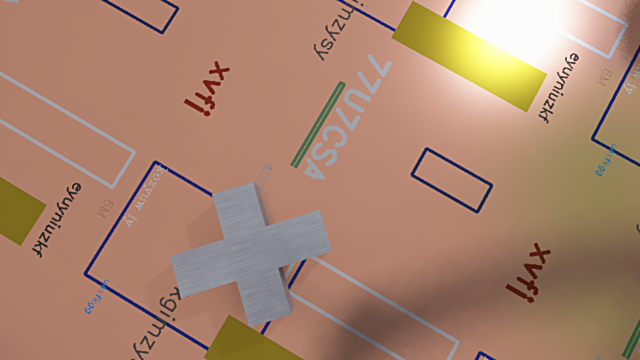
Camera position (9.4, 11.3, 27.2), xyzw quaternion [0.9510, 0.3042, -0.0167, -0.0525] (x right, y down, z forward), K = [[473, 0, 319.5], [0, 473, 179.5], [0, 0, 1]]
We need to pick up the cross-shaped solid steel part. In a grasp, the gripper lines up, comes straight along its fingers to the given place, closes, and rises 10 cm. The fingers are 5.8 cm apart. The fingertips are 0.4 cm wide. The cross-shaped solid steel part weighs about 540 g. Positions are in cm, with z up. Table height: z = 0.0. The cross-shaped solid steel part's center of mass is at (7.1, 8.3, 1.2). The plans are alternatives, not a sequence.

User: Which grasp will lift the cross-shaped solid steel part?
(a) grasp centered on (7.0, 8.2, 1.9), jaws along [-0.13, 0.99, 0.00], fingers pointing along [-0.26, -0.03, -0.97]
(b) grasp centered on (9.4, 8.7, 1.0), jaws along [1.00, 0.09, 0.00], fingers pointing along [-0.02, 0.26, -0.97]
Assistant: (a)

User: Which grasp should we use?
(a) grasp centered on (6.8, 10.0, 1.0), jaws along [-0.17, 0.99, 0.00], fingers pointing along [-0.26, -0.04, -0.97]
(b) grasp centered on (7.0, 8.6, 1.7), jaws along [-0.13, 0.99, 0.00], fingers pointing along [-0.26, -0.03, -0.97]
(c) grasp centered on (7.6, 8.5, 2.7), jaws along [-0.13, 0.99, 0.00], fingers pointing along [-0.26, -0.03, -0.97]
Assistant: (b)

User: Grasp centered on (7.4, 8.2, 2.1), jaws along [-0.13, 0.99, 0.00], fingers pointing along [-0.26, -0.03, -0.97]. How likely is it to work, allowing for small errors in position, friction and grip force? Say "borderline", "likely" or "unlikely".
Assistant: borderline

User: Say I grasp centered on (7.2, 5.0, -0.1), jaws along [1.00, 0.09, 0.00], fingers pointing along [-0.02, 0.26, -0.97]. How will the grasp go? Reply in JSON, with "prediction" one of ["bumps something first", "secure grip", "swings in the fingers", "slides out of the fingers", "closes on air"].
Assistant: {"prediction": "bumps something first"}
